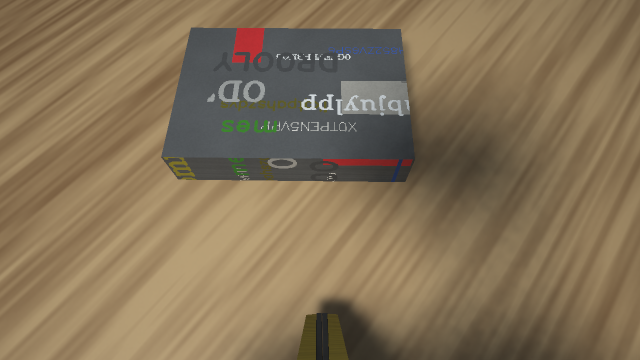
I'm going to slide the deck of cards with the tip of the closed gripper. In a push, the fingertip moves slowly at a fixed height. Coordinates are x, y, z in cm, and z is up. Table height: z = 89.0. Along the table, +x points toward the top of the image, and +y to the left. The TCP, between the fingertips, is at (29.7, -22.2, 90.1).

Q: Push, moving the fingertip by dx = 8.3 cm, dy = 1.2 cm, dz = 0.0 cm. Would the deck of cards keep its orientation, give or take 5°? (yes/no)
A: yes
